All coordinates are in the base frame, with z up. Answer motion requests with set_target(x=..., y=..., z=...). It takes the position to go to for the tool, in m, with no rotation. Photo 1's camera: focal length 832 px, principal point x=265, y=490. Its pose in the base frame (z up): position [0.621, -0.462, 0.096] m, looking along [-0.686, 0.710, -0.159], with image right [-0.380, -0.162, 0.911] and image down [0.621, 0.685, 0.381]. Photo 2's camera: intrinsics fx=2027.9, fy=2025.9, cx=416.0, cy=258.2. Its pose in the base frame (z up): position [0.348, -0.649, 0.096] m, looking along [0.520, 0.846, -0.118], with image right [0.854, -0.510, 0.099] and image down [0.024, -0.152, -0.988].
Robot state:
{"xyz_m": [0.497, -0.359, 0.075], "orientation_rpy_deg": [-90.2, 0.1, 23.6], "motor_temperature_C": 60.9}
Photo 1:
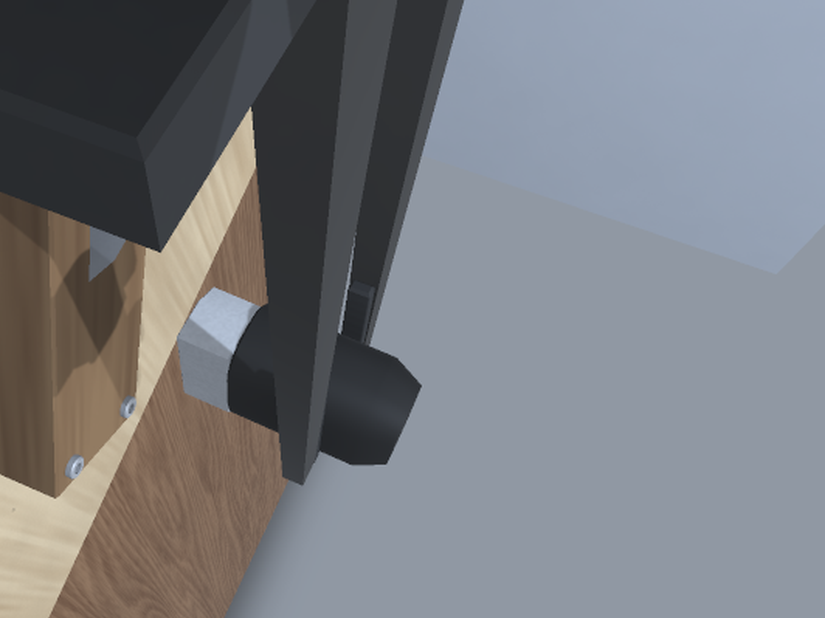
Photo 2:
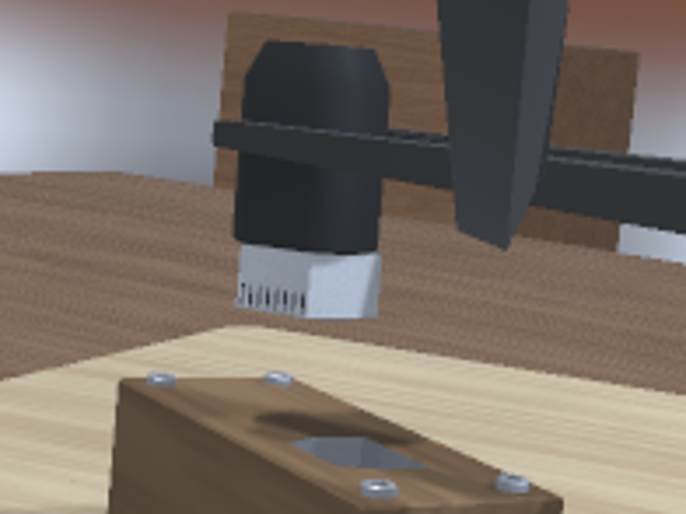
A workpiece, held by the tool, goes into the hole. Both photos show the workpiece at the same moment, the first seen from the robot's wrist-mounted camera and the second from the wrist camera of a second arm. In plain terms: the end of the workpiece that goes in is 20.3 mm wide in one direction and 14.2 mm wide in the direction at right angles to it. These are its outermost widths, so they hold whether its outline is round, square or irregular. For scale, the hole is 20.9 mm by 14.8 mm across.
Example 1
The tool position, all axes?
[0.497, -0.359, 0.075]
